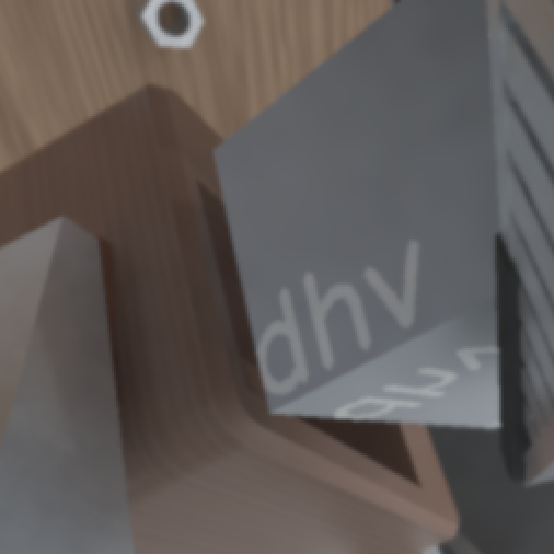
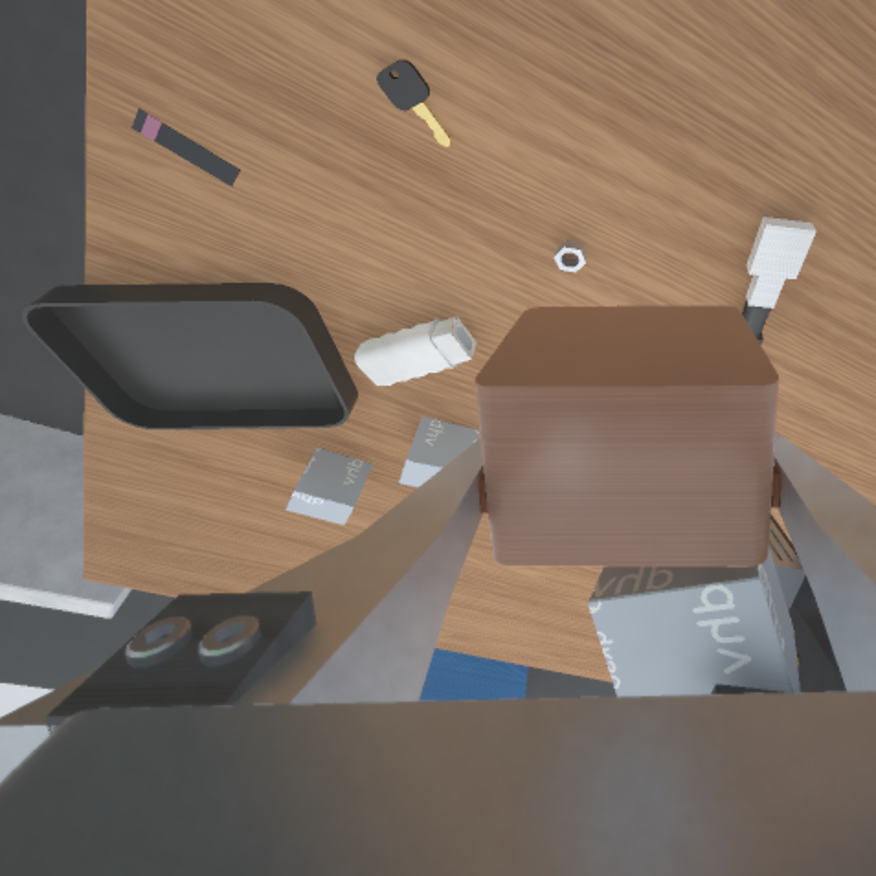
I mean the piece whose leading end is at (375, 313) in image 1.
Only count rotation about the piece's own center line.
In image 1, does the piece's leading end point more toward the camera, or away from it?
Away

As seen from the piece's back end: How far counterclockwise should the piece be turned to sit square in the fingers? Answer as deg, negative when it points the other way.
-22
